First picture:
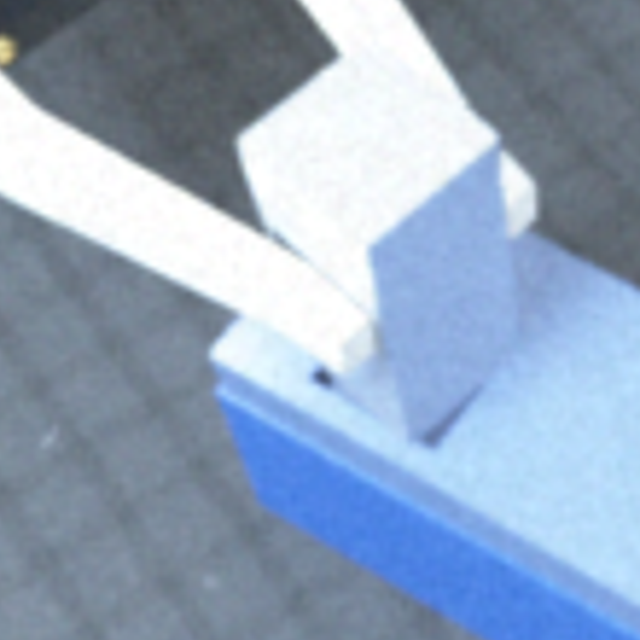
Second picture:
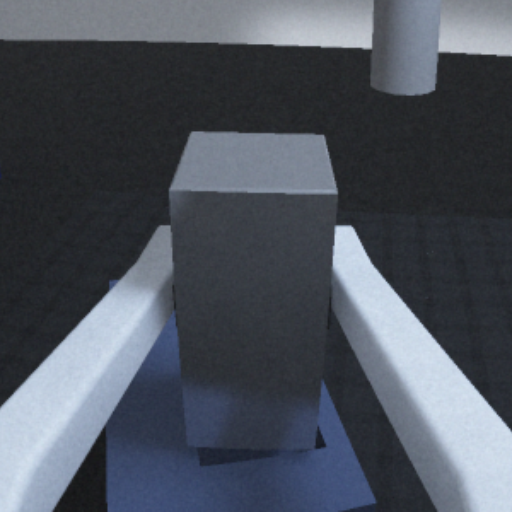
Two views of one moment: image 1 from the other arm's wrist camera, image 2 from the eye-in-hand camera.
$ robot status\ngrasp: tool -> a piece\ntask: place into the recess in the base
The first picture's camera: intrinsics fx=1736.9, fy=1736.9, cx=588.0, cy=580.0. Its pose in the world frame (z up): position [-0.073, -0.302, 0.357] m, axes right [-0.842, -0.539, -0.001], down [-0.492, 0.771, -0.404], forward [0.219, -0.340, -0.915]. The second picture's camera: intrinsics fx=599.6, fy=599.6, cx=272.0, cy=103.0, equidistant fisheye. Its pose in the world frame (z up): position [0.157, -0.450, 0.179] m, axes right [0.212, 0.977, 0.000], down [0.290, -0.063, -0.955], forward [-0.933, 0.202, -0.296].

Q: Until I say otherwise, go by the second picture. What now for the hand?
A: Turn the piece 12° counterclockwise, as seen from its rear end. Then push it straight in.
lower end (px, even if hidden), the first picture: [414, 353]
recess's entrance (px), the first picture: [414, 358]
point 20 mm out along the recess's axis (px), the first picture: [404, 301]
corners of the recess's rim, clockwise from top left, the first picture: [396, 269], [521, 338], [434, 452], [307, 378]
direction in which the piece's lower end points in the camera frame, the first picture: [0.01, 0.39, 0.92]
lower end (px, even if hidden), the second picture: [252, 407]
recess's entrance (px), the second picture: [252, 414]
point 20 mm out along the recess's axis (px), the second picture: [250, 356]
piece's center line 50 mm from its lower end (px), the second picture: [254, 237]
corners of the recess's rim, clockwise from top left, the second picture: [186, 382], [296, 368], [326, 447], [200, 466]
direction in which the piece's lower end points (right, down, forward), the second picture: [-0.02, 0.96, 0.29]
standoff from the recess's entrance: 0.2 cm
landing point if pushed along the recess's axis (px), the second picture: [252, 413]
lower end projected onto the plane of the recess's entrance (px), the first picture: [415, 359]
